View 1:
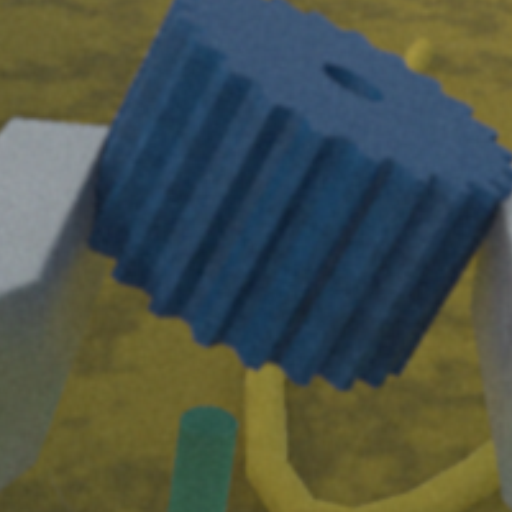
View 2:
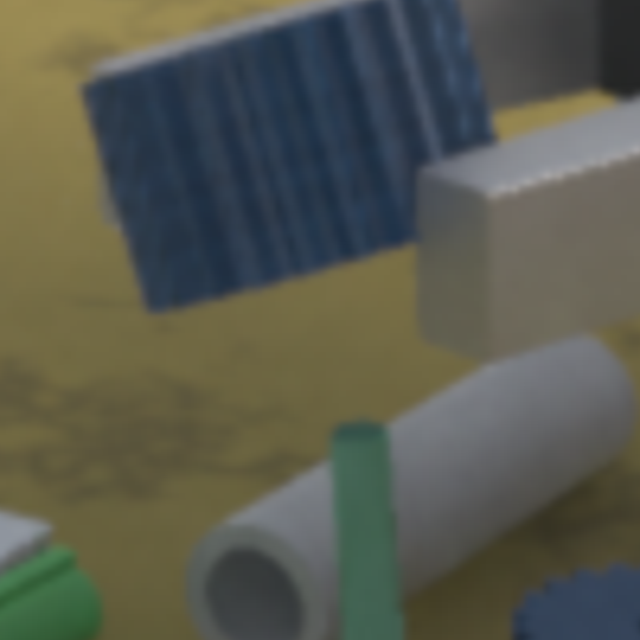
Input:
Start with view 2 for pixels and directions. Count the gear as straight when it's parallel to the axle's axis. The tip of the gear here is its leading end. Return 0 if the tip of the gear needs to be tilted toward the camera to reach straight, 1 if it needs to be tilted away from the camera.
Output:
1

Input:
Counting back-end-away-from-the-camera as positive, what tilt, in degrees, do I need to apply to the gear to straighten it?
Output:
-15 degrees

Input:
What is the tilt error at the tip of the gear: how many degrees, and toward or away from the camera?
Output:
15° toward the camera

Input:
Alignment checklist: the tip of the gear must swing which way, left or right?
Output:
left

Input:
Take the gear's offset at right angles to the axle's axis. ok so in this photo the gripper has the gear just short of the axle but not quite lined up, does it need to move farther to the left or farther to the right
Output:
farther to the right

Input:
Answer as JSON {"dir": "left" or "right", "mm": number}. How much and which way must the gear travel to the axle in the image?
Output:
{"dir": "right", "mm": 1.3}

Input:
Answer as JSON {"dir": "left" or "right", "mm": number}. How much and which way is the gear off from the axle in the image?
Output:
{"dir": "left", "mm": 1.3}

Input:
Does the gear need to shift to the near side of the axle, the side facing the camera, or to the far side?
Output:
near
